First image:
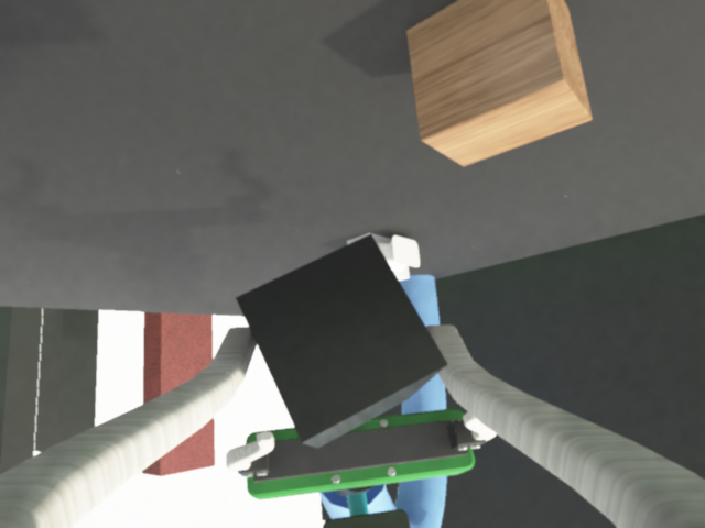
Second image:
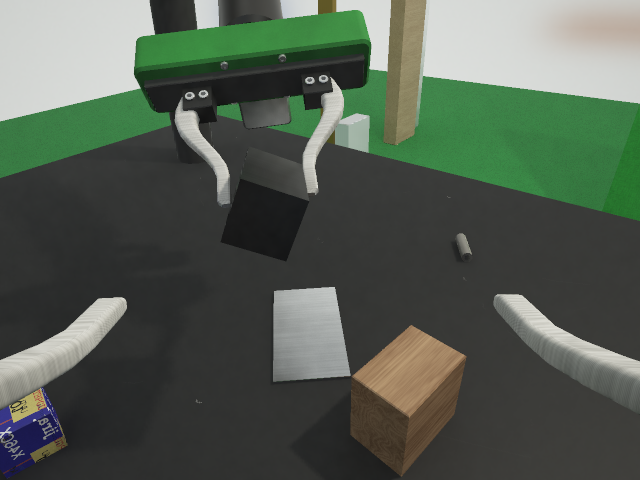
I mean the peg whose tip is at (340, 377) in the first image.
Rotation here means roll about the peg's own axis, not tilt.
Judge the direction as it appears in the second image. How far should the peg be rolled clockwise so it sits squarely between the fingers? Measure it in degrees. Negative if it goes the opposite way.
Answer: -27
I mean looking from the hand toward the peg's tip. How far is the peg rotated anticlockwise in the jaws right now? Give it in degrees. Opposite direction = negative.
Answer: 27
